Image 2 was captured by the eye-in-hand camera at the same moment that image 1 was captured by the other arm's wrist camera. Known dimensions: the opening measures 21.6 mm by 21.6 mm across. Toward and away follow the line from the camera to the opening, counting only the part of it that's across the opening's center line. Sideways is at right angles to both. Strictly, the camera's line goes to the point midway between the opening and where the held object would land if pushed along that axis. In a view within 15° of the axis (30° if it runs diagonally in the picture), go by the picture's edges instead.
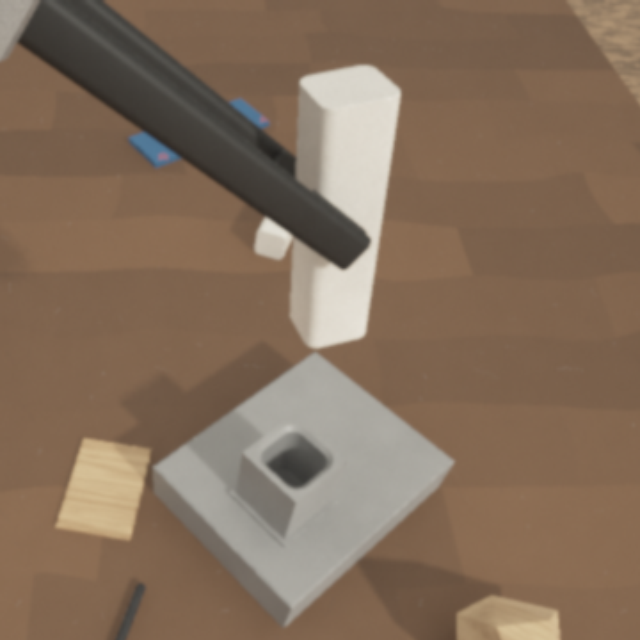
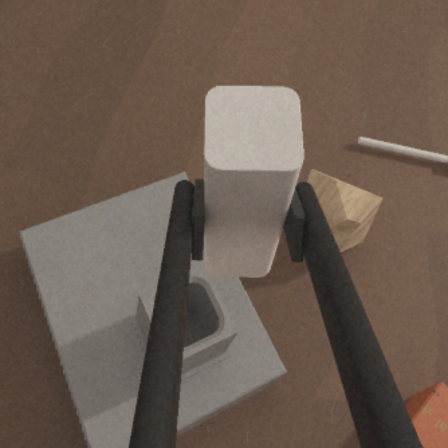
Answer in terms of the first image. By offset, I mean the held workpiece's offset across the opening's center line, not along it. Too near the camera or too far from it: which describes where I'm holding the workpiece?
Too near the camera.
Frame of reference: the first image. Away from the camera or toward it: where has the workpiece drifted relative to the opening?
Toward it
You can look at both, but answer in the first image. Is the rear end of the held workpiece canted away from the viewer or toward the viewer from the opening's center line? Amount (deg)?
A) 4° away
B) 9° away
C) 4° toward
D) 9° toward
A
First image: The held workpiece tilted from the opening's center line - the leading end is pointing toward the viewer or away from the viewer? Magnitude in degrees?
4° toward
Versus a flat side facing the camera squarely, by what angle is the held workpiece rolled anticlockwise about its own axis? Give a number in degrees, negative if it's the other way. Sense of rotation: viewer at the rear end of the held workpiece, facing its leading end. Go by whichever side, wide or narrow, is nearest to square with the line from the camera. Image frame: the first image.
25
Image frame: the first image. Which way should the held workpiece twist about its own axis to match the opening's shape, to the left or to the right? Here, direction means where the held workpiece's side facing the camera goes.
right
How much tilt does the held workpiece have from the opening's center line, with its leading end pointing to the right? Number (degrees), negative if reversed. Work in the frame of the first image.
8
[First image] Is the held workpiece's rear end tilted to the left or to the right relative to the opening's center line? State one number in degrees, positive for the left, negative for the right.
8
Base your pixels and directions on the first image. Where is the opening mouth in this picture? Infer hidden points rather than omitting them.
(295, 456)
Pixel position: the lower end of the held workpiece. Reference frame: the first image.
(326, 323)
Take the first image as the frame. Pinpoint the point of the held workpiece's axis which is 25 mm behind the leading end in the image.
(333, 250)
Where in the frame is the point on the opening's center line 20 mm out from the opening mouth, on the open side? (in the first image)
(303, 427)
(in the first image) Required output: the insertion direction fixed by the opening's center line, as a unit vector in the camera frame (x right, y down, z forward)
[-0.02, 0.57, 0.82]
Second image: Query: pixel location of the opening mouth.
(188, 312)
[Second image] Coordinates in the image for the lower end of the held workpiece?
(237, 244)
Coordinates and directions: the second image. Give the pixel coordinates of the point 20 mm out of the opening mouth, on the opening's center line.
(194, 296)
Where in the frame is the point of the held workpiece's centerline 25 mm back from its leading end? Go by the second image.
(242, 211)
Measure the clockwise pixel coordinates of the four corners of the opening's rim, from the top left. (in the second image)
(151, 298), (200, 276), (224, 327), (174, 351)
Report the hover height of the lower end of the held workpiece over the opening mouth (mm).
81.1
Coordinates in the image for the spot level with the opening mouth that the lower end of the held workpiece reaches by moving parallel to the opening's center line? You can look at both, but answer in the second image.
(200, 327)
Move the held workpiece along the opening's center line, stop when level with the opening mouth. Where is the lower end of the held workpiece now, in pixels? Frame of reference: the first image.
(286, 469)
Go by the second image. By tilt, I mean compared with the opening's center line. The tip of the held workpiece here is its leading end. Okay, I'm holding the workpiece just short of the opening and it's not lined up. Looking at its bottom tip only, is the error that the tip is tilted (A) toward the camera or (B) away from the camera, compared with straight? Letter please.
B
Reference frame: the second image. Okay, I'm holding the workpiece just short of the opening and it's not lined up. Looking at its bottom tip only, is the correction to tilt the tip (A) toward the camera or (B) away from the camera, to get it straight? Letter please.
A
